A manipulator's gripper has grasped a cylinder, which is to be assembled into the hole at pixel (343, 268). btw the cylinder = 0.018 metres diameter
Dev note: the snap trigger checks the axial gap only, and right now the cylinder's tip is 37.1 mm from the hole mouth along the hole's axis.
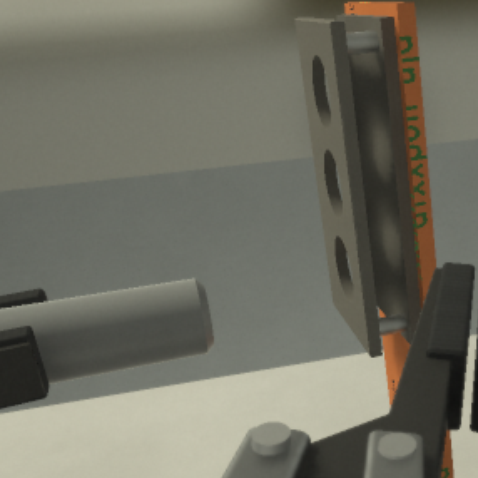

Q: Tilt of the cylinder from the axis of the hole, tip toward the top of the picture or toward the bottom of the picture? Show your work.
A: Tip at (208, 314)
30 mm back along its center line: (66, 339)
If it were straight, that would be at (68, 343)
The difference has a component of 4.3 px toward the top of the picture
At about 4.52 px/mm, that's 4.3 / 4.52 = 1.0 mm
Its back end leans asin(1.0 / 30) = 2° that way, so its tip points toward the bottom of the picture
=> Down
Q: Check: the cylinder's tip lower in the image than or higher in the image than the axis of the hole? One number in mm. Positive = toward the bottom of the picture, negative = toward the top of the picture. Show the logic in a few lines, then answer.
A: Tip at (208, 314), hole at (343, 268)
Gap along the axis ≈ 37.1 mm
Pushed straight in, it lands at (361, 283)
Its miss has a component of 17.5 px toward the bottom of the picture
Scale that way ≈ 3.79 px/mm
Offset = 17.5 / 3.79 = 4.6 mm
=> 4.6
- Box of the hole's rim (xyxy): [334, 236, 353, 301]
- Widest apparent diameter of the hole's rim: 67 px
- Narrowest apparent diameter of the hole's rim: 13 px
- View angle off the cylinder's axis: 87°
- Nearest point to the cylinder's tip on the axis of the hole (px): (203, 296)
